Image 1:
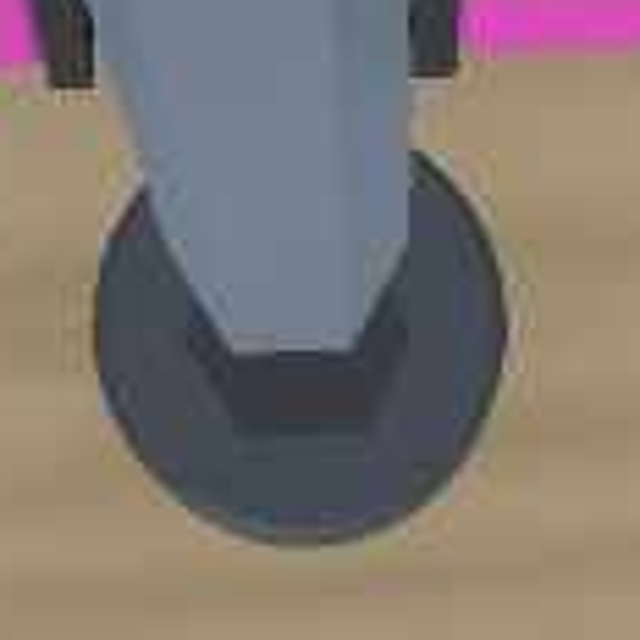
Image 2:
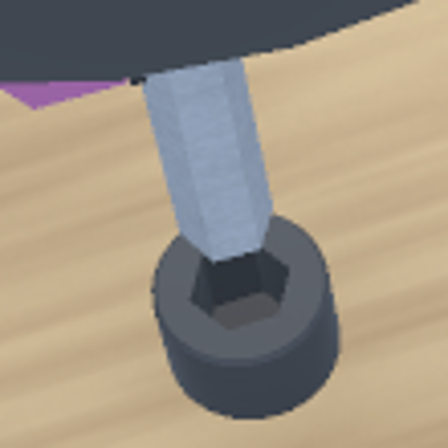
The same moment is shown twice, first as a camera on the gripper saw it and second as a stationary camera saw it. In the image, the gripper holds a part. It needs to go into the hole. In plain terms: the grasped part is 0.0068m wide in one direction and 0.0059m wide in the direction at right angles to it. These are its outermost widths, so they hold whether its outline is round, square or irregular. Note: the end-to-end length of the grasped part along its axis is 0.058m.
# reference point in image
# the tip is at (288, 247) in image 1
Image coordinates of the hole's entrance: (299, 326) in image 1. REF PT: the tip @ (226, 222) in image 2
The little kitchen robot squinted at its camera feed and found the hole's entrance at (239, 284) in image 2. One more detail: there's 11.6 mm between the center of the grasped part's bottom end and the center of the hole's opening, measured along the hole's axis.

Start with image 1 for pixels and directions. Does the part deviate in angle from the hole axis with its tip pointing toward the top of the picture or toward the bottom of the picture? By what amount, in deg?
2° down

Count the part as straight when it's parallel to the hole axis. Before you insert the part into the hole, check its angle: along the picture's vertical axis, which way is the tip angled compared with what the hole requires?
Down

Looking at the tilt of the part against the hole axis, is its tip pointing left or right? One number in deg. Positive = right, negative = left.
0

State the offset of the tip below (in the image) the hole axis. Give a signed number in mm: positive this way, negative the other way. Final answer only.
-1.3

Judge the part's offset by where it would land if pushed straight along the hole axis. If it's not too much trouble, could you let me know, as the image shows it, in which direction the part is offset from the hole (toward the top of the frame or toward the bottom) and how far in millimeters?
Toward the top of the frame, 1.3 mm

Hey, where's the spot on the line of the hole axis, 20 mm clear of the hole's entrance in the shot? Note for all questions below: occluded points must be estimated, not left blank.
(286, 264)

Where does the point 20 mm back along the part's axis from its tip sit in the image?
(269, 125)

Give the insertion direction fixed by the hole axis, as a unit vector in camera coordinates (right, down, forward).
[0.00, -0.14, 0.99]

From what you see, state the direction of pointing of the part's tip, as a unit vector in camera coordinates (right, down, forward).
[0.00, -0.10, 1.00]

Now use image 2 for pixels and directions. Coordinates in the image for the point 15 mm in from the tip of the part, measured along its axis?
(203, 121)

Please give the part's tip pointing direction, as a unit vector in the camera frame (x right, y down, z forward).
[-0.01, 0.38, 0.92]

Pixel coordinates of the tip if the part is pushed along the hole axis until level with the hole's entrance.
(245, 299)

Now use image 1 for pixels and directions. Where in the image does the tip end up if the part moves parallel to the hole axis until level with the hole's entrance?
(295, 284)

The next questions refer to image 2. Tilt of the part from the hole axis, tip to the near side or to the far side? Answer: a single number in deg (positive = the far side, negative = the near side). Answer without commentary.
2

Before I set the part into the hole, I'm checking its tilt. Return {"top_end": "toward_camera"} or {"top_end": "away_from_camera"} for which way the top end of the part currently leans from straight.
{"top_end": "toward_camera"}
